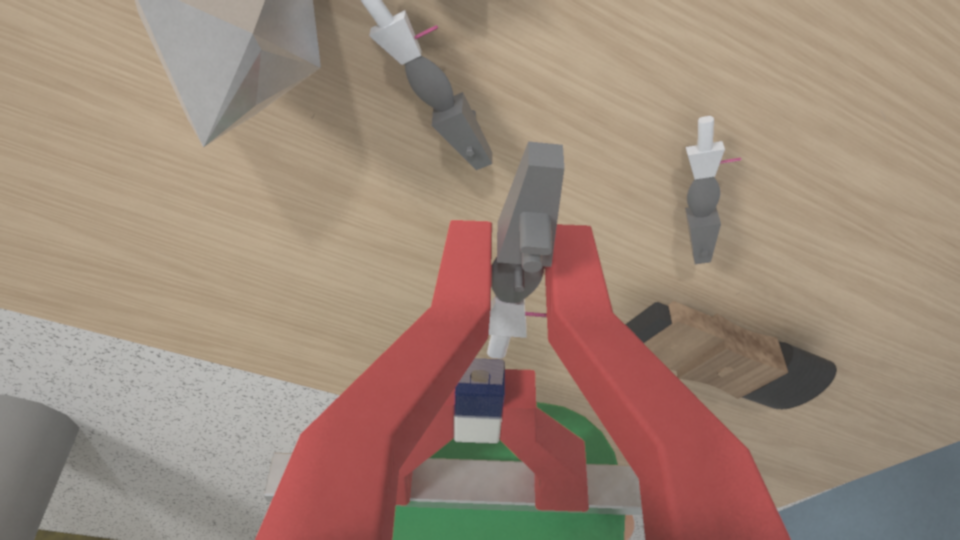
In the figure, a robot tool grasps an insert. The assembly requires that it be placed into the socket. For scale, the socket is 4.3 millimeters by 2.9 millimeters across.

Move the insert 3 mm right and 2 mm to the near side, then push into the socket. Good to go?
Not yet. That move goes the wrong way. Swing the insert's tail end 4 degrees left, pivoting on its tip. Move the insert 3 mm left and 2 mm to the near side. Then guide it straight in.
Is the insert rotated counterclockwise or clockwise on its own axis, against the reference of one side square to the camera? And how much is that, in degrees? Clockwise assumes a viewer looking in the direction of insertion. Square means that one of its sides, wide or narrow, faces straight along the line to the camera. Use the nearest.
12 degrees counterclockwise
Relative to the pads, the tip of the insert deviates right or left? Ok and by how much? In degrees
4 degrees left
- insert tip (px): (496, 353)
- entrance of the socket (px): (480, 376)
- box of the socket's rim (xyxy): [470, 370, 490, 382]
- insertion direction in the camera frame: [-0.03, 0.62, 0.79]
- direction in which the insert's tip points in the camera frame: [-0.10, 0.59, 0.80]
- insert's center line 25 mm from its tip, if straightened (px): (503, 279)
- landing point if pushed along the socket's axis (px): (494, 369)
